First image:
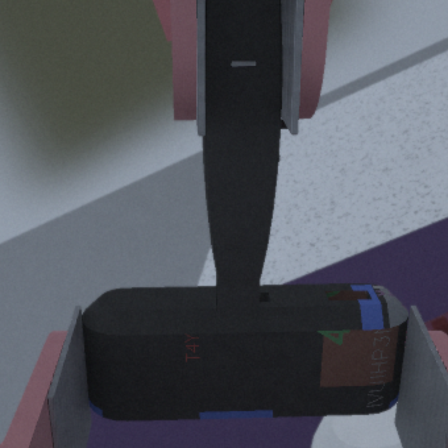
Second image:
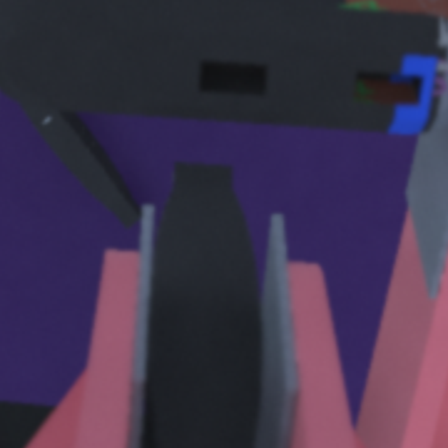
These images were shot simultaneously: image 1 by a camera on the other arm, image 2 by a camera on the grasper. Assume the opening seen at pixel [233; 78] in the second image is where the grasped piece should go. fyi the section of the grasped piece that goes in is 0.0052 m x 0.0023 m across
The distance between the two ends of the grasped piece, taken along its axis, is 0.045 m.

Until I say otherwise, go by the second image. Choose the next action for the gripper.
Move the grasped piece 3 mm right and 8 mm toward the camera. Then push it straight in.

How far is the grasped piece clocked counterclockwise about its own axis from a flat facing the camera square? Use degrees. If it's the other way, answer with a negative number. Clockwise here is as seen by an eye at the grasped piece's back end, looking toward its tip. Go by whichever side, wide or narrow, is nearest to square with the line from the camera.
-4

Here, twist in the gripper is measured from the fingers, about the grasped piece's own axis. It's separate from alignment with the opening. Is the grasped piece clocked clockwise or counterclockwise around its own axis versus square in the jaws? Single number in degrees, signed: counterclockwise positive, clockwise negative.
0
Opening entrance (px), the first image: (247, 297)
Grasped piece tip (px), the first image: (237, 311)
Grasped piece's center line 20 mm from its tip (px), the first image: (240, 154)
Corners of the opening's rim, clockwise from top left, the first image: (225, 293), (268, 292), (270, 301), (226, 302)
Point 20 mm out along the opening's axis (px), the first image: (250, 153)
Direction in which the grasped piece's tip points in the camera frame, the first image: [0.00, 0.89, 0.45]
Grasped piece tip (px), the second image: (202, 174)
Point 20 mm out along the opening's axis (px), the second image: (237, 184)
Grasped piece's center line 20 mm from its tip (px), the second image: (202, 294)
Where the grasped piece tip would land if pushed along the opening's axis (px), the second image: (202, 162)
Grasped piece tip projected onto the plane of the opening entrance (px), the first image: (237, 327)
